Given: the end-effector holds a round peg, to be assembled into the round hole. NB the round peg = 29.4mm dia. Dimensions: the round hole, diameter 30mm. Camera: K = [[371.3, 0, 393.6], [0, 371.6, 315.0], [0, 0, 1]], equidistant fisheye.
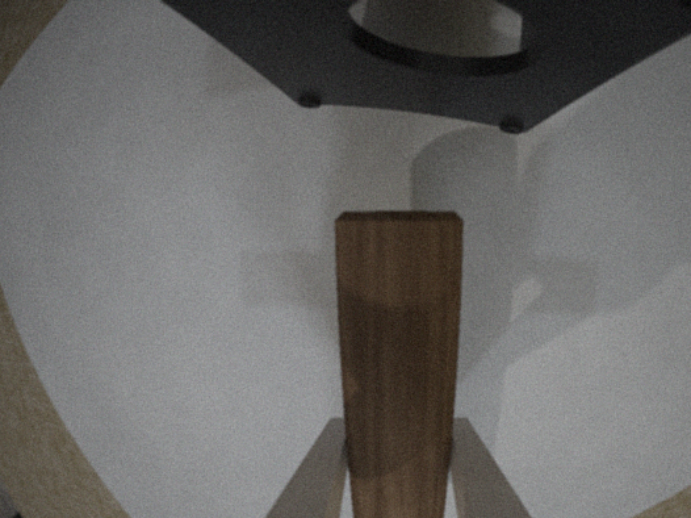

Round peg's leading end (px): [398, 210]
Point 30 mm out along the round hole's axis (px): [415, 229]
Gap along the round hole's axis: 28 mm
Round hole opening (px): [442, 40]
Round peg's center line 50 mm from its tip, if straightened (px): [373, 404]
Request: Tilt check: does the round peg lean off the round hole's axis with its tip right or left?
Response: Left
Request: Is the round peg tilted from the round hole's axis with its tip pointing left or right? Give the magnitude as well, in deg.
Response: Left, 8°
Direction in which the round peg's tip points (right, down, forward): [0.00, -0.96, -0.28]
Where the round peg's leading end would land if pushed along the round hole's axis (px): [415, 94]
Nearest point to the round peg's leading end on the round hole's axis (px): [417, 215]
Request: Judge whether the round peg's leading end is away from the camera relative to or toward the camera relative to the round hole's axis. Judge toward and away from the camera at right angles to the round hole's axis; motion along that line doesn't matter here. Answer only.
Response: Away
